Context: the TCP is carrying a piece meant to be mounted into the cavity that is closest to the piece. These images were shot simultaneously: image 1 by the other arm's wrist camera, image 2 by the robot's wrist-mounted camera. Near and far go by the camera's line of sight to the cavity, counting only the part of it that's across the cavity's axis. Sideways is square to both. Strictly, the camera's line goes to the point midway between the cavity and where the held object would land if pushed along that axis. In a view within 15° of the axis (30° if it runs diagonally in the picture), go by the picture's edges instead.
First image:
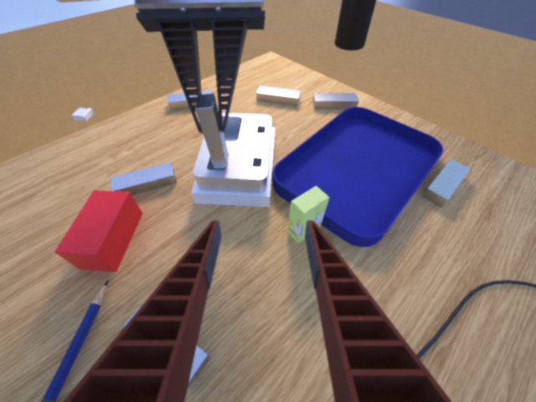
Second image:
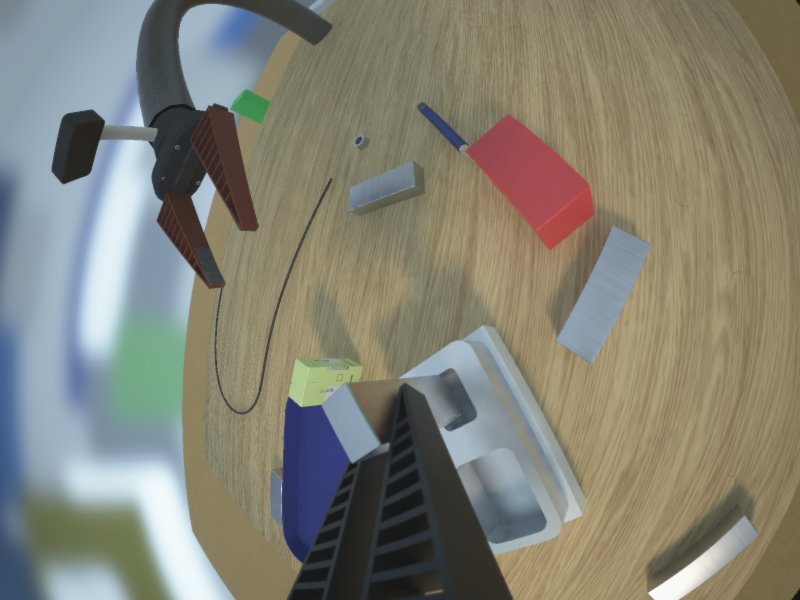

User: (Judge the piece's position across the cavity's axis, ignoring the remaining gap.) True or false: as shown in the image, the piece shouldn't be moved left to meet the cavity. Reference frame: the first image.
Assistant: False
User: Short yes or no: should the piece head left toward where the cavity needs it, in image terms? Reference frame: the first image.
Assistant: Yes
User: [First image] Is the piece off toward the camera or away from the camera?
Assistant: toward the camera
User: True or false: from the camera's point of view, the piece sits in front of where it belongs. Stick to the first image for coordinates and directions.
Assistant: True
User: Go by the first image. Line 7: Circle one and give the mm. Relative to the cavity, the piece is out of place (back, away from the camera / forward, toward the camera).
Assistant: Forward, toward the camera, 3 mm
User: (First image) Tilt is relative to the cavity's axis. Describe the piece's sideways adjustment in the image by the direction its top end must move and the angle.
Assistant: Right, 4°
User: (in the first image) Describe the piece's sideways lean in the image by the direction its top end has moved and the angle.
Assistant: Left, 4°
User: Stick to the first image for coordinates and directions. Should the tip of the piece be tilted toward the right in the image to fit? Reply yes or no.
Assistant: no
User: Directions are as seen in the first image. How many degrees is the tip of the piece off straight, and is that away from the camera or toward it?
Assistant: 2°, toward the camera
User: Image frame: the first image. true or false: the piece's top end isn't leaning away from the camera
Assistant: false
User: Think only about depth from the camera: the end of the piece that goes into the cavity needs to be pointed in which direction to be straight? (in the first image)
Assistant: Away from the camera
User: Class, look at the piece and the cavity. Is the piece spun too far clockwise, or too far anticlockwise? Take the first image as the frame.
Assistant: anticlockwise
